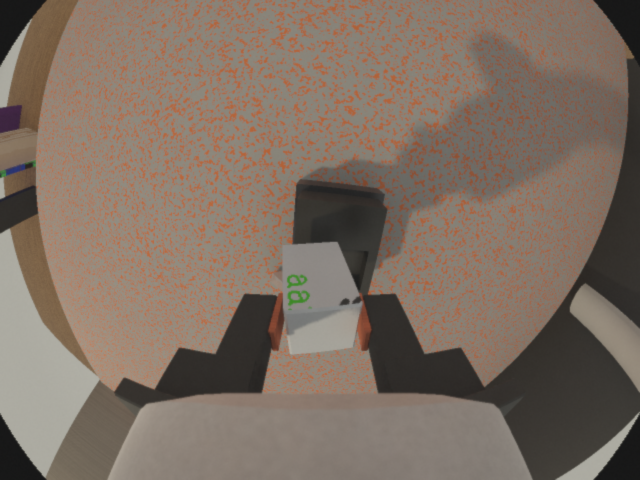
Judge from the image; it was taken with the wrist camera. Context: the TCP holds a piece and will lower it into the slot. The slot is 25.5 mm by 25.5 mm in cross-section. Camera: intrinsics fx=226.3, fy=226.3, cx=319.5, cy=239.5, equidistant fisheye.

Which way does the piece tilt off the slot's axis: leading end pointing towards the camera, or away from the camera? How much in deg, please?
6 degrees towards
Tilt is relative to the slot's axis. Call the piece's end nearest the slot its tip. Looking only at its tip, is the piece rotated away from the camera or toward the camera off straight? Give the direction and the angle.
Toward the camera, 6°
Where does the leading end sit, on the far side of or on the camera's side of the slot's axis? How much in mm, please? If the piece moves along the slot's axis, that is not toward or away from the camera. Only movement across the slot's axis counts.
10.2 mm to the camera's side
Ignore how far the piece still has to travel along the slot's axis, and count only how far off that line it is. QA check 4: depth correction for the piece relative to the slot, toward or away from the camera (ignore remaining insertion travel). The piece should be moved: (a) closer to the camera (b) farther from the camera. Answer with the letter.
b
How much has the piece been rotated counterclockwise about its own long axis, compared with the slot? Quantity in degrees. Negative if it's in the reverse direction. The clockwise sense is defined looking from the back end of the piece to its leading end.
6
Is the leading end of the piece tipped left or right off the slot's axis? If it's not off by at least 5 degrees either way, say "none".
Left
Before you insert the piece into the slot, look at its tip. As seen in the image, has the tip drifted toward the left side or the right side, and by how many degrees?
The left side, 9 degrees
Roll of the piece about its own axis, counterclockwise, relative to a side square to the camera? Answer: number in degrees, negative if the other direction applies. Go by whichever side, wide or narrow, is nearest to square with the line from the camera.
-8
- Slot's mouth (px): x=341, y=270
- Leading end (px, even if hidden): x=310, y=265
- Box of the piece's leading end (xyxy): [284, 242, 335, 285]
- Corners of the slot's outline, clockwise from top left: x=320, y=246, x=368, y=251, x=360, y=290, x=316, y=286
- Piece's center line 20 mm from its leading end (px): x=315, y=293
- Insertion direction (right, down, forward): [0.02, -0.39, 0.92]
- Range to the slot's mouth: 12.3 cm
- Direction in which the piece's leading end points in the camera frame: [-0.14, -0.48, 0.86]
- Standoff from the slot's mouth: 12.2 mm
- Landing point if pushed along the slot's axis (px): x=311, y=253
